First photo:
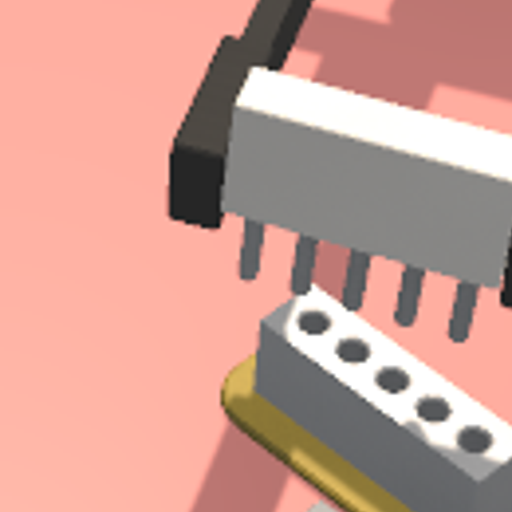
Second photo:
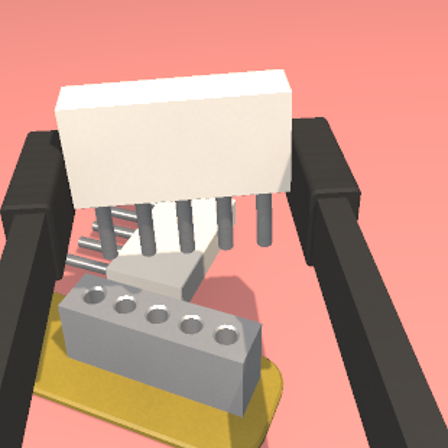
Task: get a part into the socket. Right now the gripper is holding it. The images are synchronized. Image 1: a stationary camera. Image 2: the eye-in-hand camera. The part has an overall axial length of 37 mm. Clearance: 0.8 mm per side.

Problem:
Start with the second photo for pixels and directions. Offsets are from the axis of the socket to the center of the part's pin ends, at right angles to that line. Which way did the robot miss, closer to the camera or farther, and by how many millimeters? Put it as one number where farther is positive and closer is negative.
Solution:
+1.8 mm
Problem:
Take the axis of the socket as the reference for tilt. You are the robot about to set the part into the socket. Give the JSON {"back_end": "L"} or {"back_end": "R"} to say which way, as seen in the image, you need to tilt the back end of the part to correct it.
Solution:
{"back_end": "R"}
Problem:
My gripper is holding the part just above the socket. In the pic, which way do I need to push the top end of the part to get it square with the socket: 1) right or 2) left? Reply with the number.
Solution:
1
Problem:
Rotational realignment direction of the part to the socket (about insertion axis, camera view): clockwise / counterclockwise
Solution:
clockwise
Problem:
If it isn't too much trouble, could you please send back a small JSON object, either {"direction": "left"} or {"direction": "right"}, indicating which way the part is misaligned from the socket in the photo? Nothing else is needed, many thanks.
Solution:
{"direction": "right"}
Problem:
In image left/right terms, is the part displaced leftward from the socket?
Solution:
No
